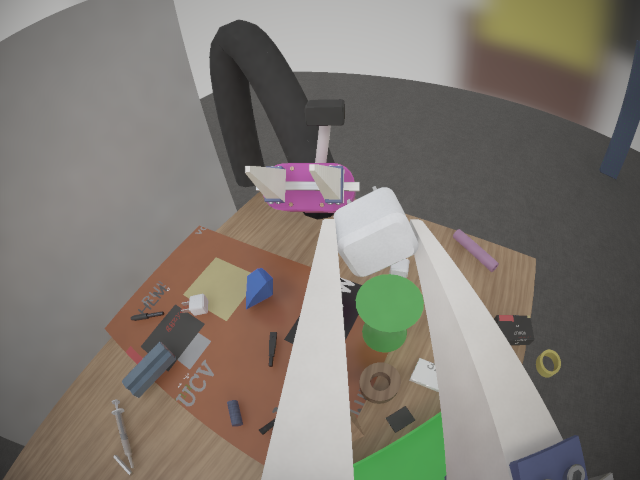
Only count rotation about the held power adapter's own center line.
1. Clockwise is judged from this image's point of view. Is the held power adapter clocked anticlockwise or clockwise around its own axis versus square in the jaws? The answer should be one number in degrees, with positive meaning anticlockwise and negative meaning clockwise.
31
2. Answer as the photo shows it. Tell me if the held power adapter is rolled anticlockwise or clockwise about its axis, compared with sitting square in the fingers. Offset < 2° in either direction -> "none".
anticlockwise
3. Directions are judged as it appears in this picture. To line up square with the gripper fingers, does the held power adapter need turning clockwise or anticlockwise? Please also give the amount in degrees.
clockwise, 31°
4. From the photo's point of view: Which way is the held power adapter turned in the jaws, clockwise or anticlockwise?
anticlockwise
